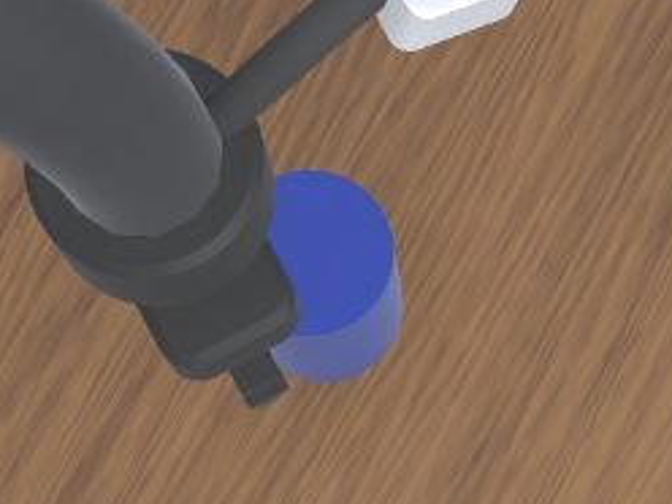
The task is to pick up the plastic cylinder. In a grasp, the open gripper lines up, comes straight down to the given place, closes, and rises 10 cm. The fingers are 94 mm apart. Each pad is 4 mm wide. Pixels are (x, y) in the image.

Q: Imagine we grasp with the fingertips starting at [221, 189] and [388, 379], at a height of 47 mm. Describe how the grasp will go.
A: It's held firmly, and lifts cleanly.
